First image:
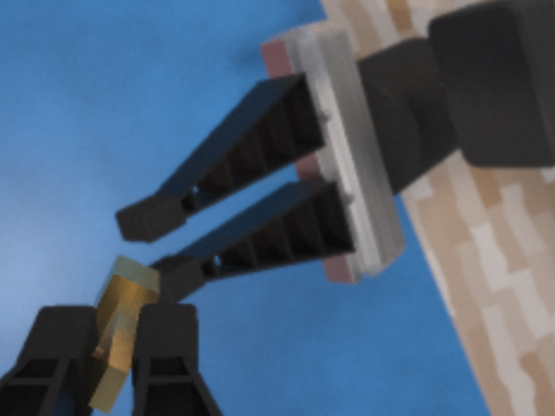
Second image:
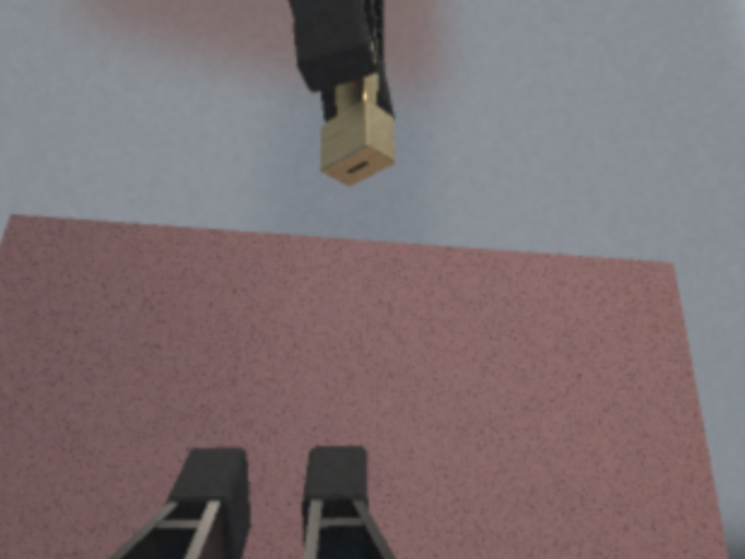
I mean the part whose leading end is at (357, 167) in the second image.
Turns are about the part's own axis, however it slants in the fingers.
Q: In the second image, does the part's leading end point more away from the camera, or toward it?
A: Toward
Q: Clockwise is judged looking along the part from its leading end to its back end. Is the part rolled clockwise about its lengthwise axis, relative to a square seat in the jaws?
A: No
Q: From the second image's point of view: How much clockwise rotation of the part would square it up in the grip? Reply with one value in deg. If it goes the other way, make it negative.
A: 27
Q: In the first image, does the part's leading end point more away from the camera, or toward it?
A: Away
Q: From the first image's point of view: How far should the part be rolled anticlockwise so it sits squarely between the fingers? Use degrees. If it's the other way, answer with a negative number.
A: 27
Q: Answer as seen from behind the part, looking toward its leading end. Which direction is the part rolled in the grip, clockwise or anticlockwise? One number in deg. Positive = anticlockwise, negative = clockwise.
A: -27
